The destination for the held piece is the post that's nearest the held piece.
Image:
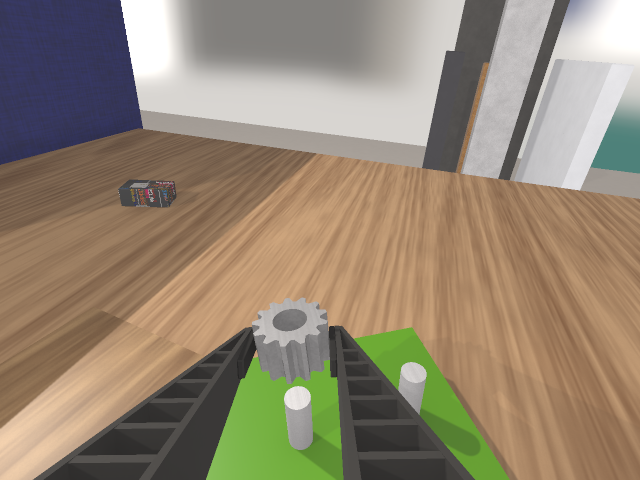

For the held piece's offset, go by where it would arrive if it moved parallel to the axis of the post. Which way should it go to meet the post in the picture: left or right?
Left
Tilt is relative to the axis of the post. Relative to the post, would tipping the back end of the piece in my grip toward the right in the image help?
Yes
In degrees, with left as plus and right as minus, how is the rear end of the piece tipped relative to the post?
+3°
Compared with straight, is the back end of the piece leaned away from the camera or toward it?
Away from the camera
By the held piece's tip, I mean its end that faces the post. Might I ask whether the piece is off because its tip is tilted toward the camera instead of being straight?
Yes
